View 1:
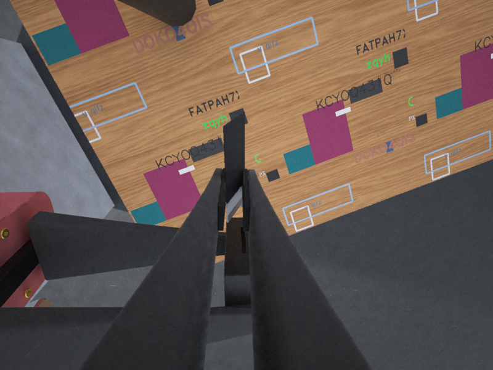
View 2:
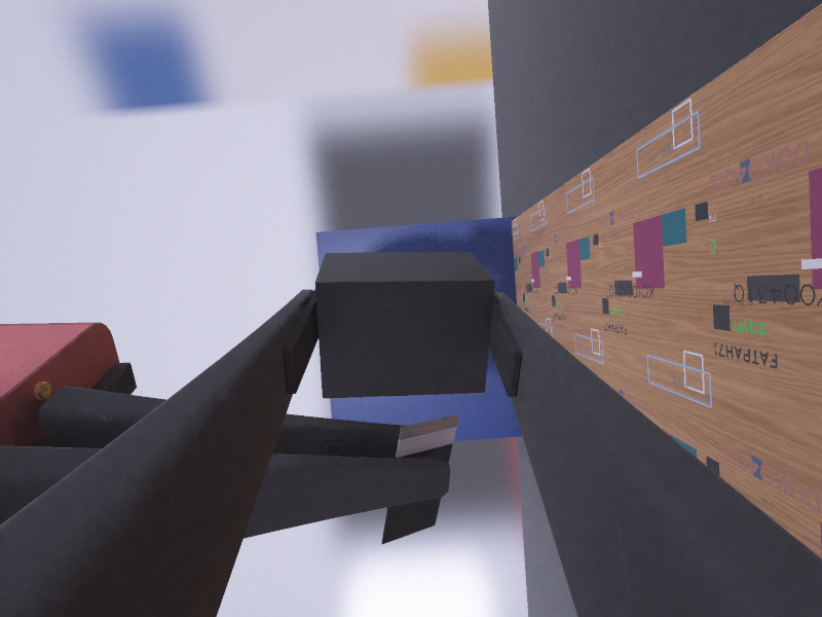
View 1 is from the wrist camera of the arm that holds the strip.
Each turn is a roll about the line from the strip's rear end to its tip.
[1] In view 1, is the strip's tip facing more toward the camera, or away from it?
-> away
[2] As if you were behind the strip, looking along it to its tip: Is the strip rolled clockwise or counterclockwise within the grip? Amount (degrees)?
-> clockwise, 23°
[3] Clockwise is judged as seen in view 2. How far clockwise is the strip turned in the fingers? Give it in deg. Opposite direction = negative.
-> -23
